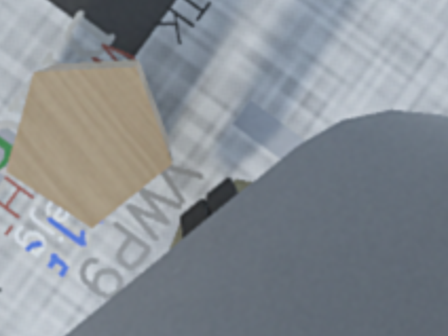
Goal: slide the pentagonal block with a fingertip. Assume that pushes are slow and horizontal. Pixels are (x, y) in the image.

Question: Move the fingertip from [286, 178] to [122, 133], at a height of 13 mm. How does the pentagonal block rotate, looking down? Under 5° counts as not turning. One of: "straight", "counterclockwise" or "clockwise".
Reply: straight
